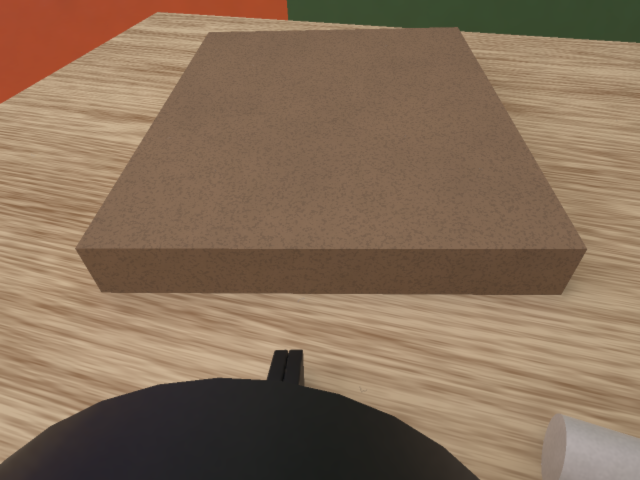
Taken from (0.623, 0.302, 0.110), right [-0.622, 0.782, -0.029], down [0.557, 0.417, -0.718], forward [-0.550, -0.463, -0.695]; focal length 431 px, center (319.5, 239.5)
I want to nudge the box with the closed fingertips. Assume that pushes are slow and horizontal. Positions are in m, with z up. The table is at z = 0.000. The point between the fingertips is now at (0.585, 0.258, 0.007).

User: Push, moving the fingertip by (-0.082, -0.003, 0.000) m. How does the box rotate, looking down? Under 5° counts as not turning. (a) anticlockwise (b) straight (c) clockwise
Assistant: a

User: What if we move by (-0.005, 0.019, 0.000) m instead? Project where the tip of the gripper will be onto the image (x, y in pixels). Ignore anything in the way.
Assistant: (358, 400)

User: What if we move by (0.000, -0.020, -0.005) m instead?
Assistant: (239, 342)

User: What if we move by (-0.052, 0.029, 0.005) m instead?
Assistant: (483, 289)
